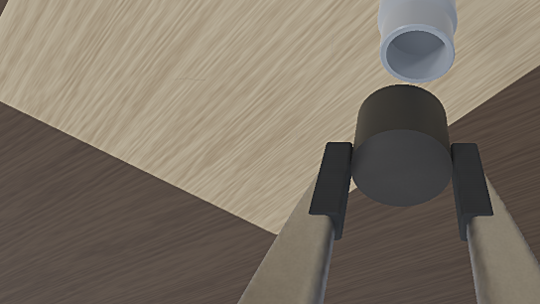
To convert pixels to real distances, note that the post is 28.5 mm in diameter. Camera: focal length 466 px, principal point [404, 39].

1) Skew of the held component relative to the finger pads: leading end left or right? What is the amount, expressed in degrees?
0°

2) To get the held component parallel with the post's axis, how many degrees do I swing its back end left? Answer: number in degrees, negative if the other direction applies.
1

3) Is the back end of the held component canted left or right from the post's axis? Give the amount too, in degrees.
Right, 1°

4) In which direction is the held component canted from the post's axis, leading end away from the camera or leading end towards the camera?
Away

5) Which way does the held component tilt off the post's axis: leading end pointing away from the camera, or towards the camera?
Away

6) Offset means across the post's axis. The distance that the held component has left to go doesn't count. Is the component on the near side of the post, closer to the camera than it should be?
No

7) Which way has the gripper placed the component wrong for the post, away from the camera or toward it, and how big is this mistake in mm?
Away from the camera, 13.3 mm.
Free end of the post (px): [417, 55]
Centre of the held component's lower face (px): [402, 121]
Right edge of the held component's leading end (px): [446, 121]
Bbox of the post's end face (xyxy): [380, 26, 453, 82]
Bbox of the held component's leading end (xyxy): [357, 83, 446, 155]
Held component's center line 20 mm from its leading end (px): [401, 160]
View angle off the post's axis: 38°
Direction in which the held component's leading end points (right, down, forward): [0.00, -0.47, 0.88]
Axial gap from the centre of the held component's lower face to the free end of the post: 20.9 mm
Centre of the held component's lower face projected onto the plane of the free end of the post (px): [403, 82]
